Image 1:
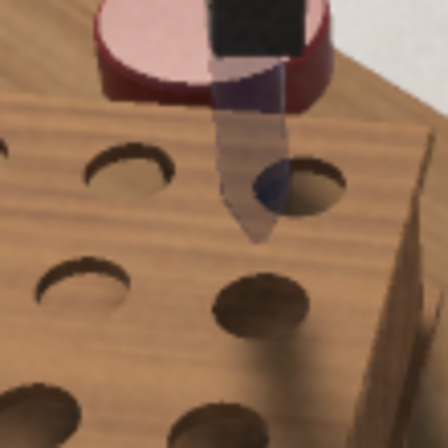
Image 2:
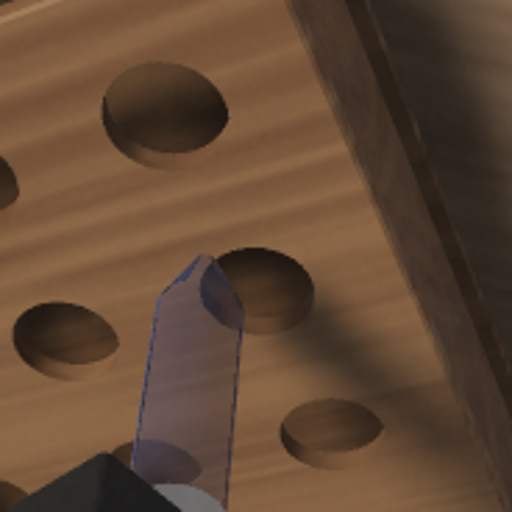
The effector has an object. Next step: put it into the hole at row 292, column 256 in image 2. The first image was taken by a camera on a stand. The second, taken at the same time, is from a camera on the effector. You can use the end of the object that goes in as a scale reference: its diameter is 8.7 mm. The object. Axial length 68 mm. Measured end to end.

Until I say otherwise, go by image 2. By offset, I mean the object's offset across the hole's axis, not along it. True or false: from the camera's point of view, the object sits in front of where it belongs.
True

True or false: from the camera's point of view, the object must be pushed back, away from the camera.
True

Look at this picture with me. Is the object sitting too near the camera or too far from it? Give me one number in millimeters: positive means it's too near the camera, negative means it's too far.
+6 mm

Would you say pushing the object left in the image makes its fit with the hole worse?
Yes
